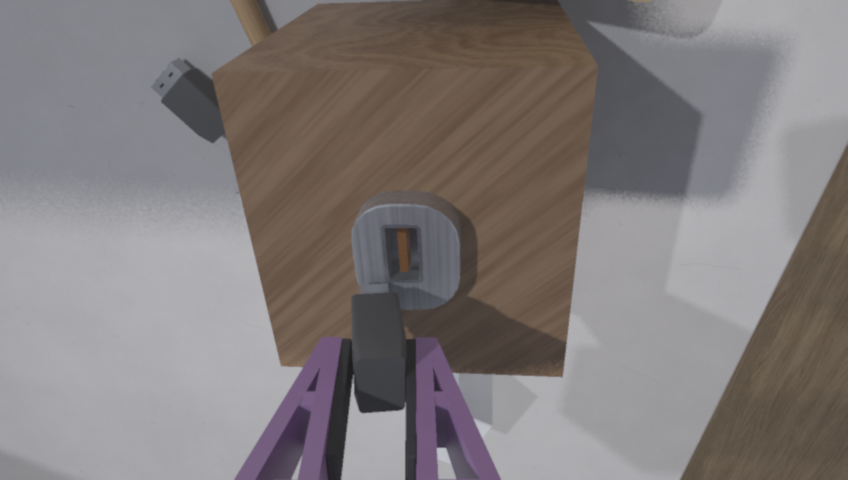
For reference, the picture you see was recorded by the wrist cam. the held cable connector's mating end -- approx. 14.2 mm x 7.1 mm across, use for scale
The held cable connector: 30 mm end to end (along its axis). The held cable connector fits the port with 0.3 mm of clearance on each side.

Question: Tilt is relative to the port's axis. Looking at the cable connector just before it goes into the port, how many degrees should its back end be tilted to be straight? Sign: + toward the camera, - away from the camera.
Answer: -10.1°
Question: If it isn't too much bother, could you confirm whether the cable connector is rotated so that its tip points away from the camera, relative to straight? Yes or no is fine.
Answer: Yes
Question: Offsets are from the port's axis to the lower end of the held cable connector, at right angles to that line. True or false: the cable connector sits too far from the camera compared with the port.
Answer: True
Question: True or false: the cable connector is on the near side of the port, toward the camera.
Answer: False
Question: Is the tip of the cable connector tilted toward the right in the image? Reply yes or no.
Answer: no
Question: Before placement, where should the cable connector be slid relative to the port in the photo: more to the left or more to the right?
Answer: It should be slid more to the right.
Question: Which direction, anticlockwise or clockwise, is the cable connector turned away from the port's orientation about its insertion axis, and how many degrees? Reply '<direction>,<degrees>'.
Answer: clockwise,3.6
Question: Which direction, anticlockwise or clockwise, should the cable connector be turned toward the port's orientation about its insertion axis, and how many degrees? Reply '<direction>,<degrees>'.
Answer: anticlockwise,3.6
